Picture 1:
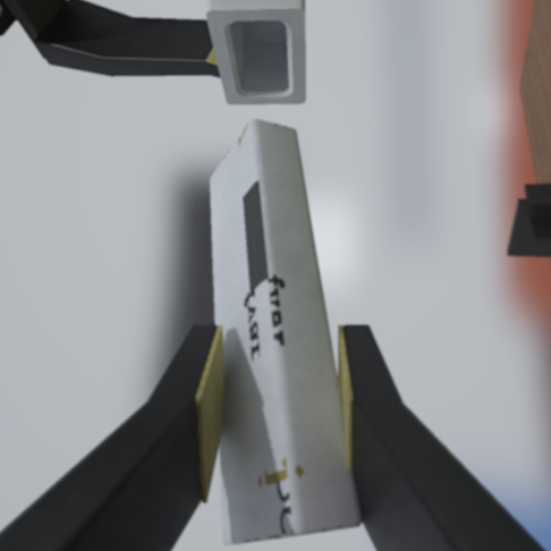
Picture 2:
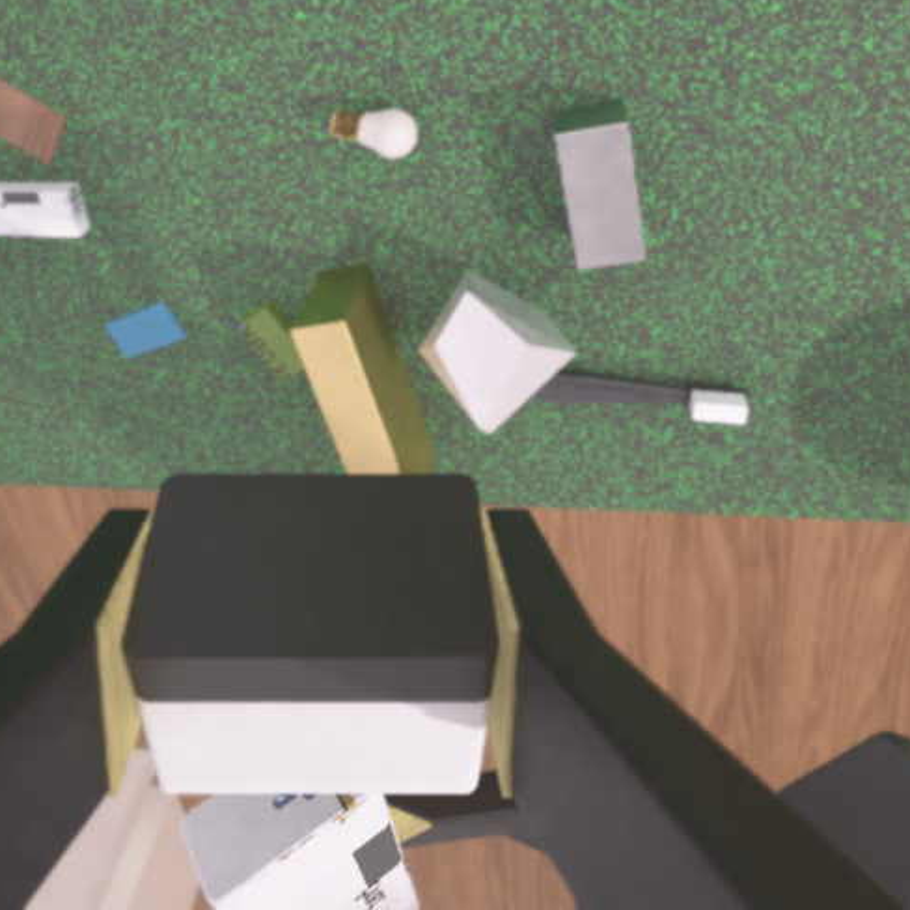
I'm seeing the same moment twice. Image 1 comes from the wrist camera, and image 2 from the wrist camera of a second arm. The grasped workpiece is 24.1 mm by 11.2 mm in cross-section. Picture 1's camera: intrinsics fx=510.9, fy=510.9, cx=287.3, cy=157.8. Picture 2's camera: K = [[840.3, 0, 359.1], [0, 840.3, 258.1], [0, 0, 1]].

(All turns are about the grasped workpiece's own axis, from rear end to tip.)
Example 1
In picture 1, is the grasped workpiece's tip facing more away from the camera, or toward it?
away

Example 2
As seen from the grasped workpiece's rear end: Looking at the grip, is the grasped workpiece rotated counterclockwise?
no
